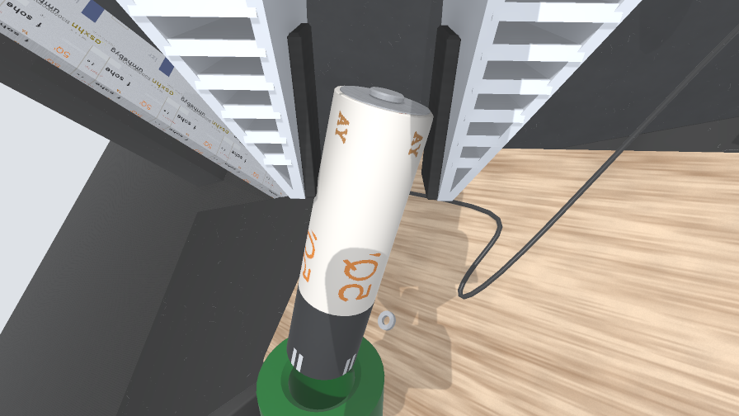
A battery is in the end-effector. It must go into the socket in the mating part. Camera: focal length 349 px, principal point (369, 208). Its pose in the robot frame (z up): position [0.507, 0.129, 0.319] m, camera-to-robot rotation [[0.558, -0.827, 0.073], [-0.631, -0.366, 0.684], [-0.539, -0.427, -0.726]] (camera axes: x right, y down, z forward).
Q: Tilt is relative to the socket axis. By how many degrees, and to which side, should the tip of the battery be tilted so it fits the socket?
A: 13° to the right
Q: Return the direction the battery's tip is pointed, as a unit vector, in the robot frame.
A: [-0.81, 0.14, -0.57]
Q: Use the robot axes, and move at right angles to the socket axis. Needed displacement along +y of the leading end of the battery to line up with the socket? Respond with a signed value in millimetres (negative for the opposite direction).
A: 3
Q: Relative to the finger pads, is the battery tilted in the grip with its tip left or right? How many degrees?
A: 13 deg left
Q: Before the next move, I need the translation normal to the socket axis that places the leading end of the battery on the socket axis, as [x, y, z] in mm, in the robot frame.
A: [0.7, 3.0, -0.7]
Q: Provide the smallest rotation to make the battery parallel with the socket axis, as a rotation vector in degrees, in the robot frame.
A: [-6, -10, 6]
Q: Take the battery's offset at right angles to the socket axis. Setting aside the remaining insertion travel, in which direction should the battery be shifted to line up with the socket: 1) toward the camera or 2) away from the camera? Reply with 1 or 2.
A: 2
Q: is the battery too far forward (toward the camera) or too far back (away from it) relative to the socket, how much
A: too far forward, 3 mm
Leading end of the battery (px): (322, 349)
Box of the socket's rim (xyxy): [287, 346, 354, 405]
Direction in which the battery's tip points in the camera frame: [-0.23, 0.86, 0.45]
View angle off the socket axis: 38 deg
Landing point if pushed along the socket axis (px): (324, 382)
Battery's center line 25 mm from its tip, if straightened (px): (316, 272)
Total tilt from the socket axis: 13 deg
